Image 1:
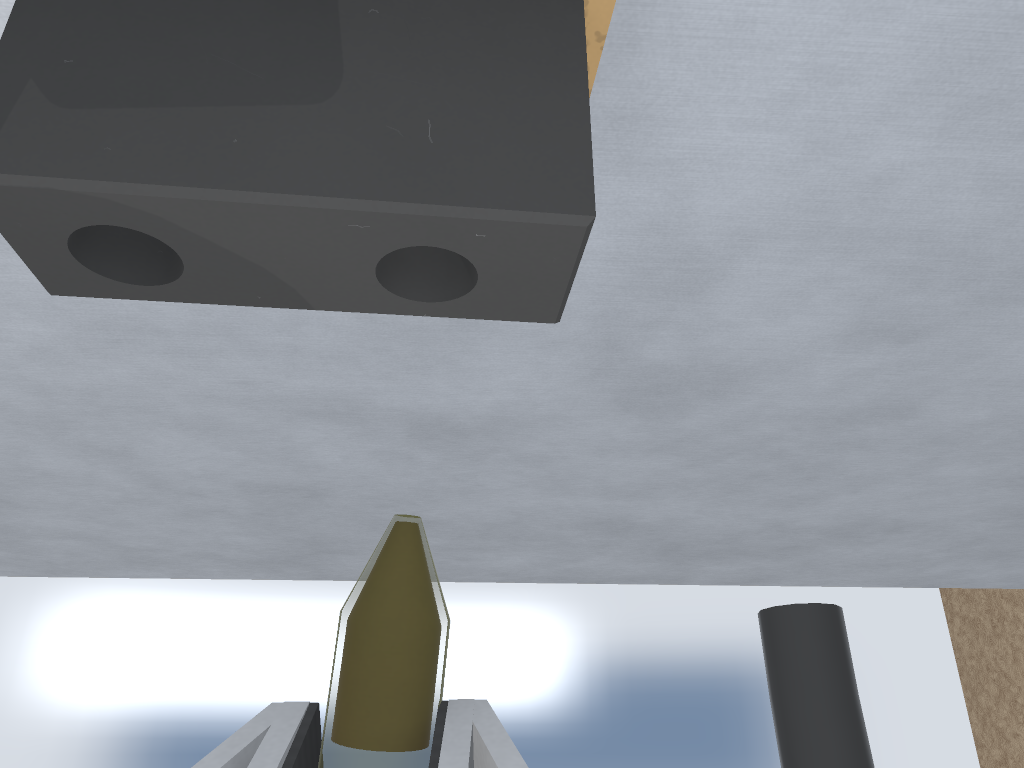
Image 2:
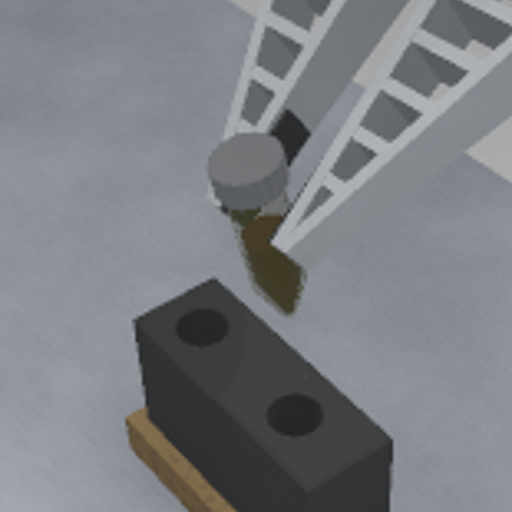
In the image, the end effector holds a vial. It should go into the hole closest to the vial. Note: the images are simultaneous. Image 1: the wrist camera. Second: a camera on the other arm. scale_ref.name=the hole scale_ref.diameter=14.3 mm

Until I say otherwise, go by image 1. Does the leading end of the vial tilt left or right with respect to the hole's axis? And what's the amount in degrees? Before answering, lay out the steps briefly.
Leading end at (407, 516)
20 mm back along its center line: (386, 691)
If it were straight, that would be at (397, 693)
The difference has a component of 11.6 px left
At about 8.99 px/mm, that's 11.6 / 8.99 = 1.3 mm
Its rear end leans asin(1.3 / 20) = 4° that way, so its leading end points right
=> 4 deg right
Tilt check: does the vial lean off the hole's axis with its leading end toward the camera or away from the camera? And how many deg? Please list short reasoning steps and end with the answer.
If it were straight, the vial would be seen about 75° from end-on
It's seen about 85° from end-on
Its rear end leans 85 - 75 = 10° away from the camera, so its leading end points toward the camera
=> 10 deg toward
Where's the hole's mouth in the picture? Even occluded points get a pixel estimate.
(426, 275)
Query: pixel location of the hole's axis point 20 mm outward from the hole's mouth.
(419, 407)
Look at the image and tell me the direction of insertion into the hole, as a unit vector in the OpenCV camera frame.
[0.00, -0.91, 0.42]
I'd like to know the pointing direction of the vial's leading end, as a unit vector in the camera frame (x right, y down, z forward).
[0.09, -0.96, 0.27]
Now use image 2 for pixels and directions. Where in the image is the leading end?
(289, 312)
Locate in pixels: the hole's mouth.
(294, 415)
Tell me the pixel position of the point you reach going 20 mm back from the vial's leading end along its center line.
(270, 249)
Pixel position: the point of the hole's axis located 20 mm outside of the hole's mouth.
(293, 358)
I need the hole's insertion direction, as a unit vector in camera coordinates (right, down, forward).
[0.03, 0.62, 0.78]
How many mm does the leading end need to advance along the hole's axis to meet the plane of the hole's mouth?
34.2 mm
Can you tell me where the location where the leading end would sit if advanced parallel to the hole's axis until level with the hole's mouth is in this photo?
(291, 414)
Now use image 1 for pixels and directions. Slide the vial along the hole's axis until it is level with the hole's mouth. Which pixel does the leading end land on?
(421, 277)
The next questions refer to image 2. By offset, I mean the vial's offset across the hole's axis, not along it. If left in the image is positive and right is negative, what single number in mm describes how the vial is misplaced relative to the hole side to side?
+0.7 mm
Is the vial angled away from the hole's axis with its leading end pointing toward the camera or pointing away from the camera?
Away
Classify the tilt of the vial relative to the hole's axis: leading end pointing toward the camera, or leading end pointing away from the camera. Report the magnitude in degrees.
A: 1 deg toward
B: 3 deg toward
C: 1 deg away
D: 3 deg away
D
